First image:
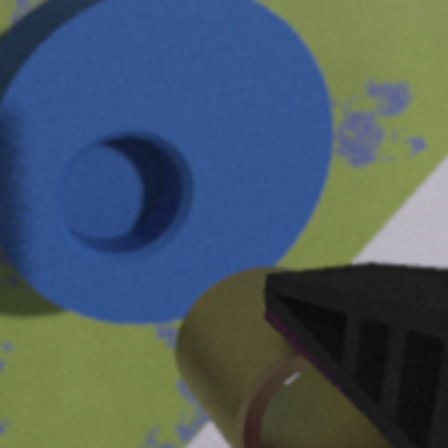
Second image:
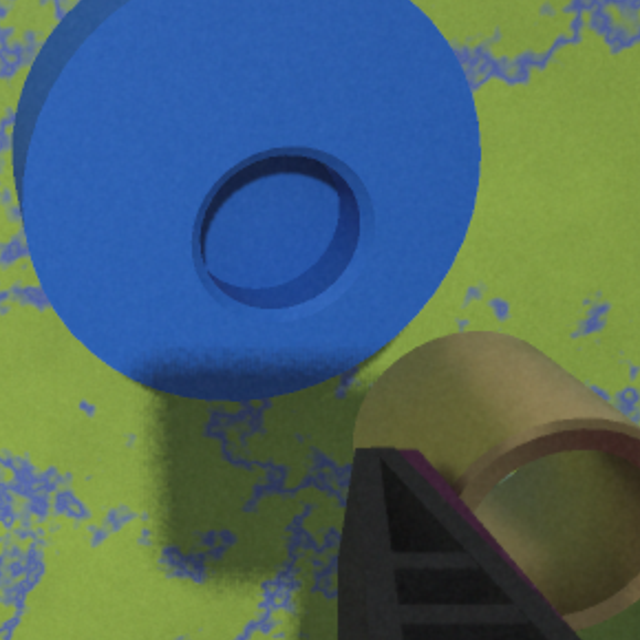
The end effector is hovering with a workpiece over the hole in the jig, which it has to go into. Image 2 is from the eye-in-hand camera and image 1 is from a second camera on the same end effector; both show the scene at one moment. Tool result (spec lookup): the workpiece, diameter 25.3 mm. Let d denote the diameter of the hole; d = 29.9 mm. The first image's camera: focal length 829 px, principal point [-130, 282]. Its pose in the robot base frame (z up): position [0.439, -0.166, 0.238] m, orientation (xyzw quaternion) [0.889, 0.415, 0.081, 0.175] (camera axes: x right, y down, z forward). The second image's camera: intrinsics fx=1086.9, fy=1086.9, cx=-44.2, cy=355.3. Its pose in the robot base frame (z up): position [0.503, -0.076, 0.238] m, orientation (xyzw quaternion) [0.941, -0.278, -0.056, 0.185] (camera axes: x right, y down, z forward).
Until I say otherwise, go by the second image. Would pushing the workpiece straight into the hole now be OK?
Yes. It's lined up and straight, so guide it straight in.
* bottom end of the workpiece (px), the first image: [256, 341]
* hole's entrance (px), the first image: [123, 199]
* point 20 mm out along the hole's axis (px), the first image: [149, 225]
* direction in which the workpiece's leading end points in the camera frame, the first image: [0.00, -0.38, 0.93]
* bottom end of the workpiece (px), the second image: [460, 429]
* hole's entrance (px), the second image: [282, 237]
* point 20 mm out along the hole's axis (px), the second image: [315, 270]
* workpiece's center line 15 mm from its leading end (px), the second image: [519, 491]
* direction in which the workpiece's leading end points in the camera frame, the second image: [0.00, -0.38, 0.92]
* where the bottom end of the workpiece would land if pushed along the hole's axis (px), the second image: [280, 243]
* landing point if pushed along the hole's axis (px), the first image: [118, 198]
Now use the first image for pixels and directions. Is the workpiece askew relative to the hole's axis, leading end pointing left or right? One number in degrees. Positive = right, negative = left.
0
